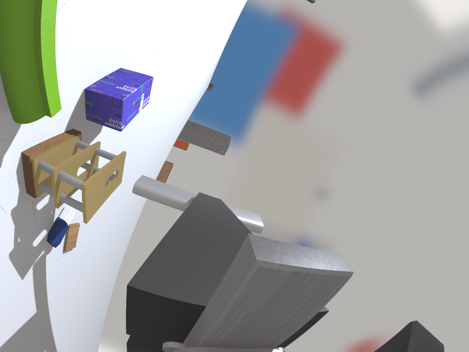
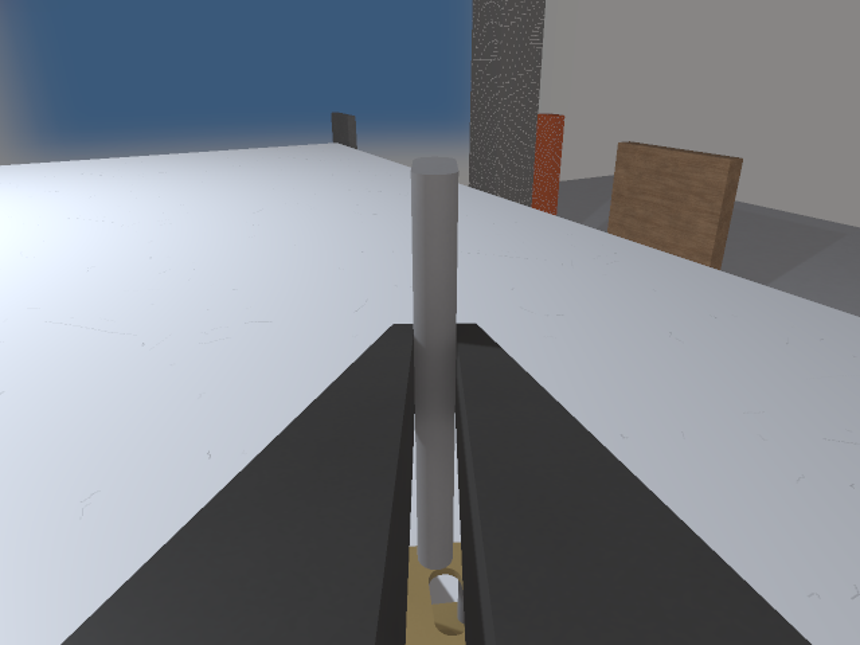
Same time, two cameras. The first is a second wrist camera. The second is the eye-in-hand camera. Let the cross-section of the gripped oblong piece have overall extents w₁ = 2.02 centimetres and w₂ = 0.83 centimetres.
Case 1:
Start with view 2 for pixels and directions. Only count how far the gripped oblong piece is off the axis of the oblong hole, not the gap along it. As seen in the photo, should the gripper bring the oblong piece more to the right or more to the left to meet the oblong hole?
It should bring it more to the right.

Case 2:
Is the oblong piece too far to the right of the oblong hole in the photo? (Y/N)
N

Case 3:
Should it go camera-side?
Yes.

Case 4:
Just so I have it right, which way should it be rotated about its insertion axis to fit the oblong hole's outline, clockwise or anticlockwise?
Anticlockwise

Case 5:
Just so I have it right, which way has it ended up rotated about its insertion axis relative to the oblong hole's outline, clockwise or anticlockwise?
Clockwise

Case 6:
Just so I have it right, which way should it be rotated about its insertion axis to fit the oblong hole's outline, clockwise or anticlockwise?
Anticlockwise
